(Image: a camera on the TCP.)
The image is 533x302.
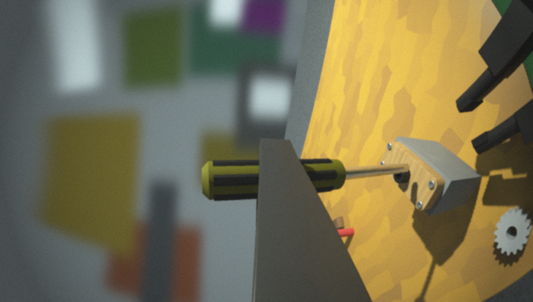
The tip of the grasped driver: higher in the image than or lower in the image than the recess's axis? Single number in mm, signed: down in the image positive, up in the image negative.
-7
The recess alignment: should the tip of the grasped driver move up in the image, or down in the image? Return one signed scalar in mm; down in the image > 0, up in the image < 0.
7
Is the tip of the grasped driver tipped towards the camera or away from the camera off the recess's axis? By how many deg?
Away, 10.6°
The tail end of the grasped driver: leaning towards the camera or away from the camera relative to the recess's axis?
Towards
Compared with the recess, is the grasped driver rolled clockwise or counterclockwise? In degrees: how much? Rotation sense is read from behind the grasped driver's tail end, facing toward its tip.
Hard to tell from this view: somewhere between 27.0° clockwise and 15.0° counterclockwise. I'd look again from closer, or from another side.
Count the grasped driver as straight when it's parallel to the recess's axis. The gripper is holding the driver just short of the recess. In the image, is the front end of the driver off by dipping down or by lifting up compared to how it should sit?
up
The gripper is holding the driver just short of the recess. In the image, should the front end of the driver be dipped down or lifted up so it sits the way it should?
down
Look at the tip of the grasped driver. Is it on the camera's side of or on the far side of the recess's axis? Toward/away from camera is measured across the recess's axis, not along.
Camera's side
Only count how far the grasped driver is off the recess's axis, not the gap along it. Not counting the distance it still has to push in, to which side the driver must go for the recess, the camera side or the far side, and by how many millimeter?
To the far side, 17 mm.
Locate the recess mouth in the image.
(398, 175)
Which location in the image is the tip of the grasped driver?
(406, 167)
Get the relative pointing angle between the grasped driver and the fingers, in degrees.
75.9°
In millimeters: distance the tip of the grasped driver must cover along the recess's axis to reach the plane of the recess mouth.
7 mm
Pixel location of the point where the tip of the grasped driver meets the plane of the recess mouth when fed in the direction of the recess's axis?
(411, 167)
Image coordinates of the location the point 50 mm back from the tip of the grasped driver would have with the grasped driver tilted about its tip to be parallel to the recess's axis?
(360, 167)
